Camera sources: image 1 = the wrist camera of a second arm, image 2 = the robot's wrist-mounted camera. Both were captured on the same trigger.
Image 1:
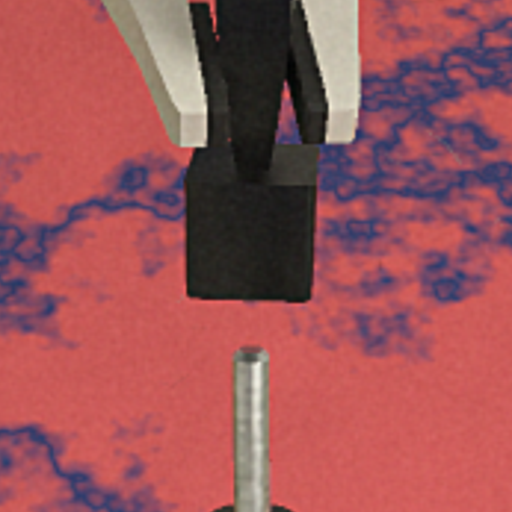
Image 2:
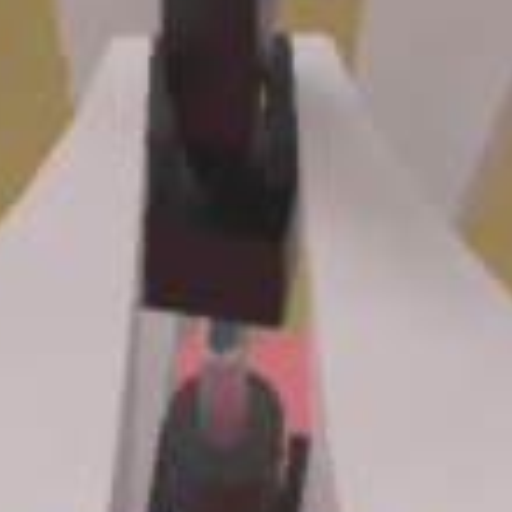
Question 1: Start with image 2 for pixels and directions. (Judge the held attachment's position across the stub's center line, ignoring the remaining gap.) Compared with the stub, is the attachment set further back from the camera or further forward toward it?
Further back
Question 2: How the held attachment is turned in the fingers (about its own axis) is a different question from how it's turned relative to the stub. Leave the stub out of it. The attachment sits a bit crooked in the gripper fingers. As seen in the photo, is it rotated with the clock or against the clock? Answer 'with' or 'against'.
with
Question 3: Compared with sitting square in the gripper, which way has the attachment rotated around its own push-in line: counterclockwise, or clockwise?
It has rotated clockwise, by 12 degrees.
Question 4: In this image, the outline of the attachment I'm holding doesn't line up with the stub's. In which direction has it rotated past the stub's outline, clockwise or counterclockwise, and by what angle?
Clockwise, 3°.
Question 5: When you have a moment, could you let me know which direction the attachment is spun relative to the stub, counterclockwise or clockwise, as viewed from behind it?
Clockwise
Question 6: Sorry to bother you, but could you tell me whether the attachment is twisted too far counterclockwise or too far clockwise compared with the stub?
Clockwise
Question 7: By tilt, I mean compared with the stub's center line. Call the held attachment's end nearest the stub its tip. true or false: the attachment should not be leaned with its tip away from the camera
false
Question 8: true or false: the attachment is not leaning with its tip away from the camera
true
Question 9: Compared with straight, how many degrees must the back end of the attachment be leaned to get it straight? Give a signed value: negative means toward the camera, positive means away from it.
-11°
